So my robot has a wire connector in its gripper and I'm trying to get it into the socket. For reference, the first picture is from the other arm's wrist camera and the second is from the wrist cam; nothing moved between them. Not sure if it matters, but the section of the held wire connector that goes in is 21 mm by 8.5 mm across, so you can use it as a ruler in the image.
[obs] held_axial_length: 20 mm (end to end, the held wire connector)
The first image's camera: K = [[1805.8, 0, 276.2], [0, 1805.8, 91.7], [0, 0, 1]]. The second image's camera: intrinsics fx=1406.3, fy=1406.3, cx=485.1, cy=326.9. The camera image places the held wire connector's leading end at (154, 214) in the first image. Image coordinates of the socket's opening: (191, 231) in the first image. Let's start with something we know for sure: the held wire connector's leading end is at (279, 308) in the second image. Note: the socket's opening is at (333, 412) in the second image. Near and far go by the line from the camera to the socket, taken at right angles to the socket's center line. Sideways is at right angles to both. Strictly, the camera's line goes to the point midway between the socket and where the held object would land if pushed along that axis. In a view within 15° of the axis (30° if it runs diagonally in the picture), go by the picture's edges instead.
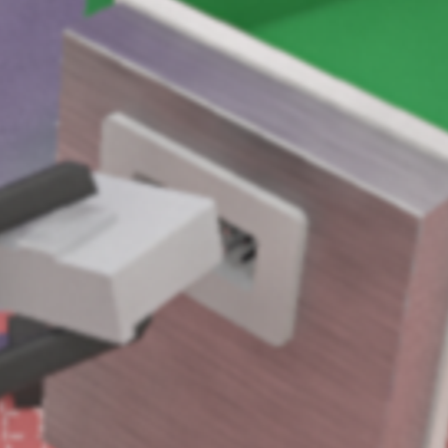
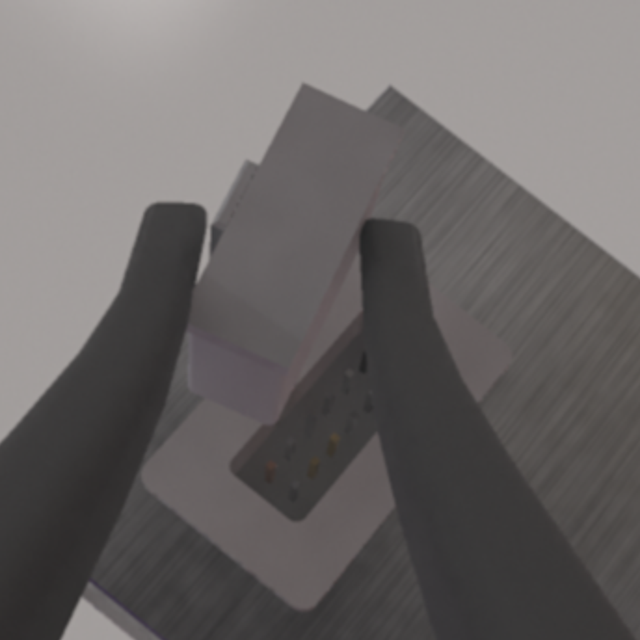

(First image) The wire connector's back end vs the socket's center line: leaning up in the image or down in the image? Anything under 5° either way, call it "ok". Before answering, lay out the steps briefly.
Leading end at (154, 214)
20 mm back along its center line: (45, 288)
If it were straight, that would be at (40, 282)
The difference has a component of 7.4 px down in the image
At about 8.62 px/mm, that's 7.4 / 8.62 = 0.9 mm
Its back end leans asin(0.9 / 20) = 3° that way, so its leading end points up in the image
Answer: ok
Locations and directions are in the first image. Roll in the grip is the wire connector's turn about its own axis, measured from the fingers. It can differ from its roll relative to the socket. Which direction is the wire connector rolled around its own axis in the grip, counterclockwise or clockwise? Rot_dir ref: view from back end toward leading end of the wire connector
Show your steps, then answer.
Across its leading end, its midline runs from (149, 183) to (159, 244)
Square in the fingers, that would run from (140, 183) to (168, 245)
So it's rolled about 21° clockwise
Answer: Clockwise
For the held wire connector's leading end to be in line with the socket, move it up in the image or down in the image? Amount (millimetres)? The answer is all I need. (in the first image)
Down, 4.3 mm
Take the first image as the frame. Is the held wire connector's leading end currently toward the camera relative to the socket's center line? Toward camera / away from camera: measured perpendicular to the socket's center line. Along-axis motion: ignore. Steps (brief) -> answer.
The first image: leading end at (154, 214), socket at (191, 231)
The second image: leading end at (279, 308), socket at (333, 412)
Let g be the gap along the axis, d the offset away from the first image's camera, and s the offset downward in the first image
s ≈ -4.3 mm
In the first image it looks 2.8 mm out along the axis: 0.76 g + 0.65 d + 0.01 s = 2.8
In the second image it looks 8.1 mm out along the axis: 0.26 g - 0.89 d + 0.37 s = 8.1
Solving: g = 10.4 mm, d = -7.8 mm
Answer: Yes
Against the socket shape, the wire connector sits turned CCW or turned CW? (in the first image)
CCW
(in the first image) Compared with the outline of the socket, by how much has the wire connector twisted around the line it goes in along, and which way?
Anticlockwise, 15°.
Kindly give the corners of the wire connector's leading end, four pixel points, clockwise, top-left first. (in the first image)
(86, 169), (216, 198), (225, 261), (97, 229)
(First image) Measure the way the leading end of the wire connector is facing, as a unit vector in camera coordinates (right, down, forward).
[0.59, -0.38, 0.71]
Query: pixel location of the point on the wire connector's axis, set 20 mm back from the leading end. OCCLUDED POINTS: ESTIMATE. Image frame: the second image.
(295, 220)
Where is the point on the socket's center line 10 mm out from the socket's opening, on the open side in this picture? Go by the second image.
(340, 383)
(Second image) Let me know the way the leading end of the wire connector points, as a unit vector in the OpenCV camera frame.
[-0.20, 0.33, 0.92]
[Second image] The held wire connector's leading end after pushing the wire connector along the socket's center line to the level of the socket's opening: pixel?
(276, 343)
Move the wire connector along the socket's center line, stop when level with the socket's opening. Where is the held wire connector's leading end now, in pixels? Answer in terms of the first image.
(208, 182)
